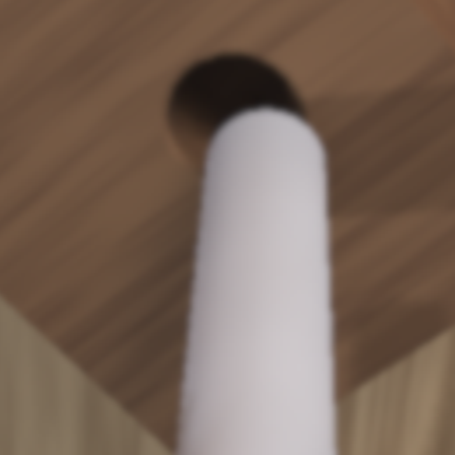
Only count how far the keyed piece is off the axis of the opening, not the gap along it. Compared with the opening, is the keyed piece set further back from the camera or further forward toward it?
Further back
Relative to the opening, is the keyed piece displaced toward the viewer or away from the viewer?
Away from the viewer
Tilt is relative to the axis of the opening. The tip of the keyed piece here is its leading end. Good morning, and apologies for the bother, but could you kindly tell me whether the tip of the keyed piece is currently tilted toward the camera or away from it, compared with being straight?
Away
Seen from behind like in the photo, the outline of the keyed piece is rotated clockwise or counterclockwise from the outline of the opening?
clockwise
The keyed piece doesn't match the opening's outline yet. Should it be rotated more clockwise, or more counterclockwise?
It should be rotated more counterclockwise.
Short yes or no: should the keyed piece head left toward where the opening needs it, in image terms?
Yes
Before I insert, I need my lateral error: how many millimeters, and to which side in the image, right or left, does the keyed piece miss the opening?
4.0 mm, right
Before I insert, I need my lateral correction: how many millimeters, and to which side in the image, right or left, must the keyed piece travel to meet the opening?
4.0 mm, left
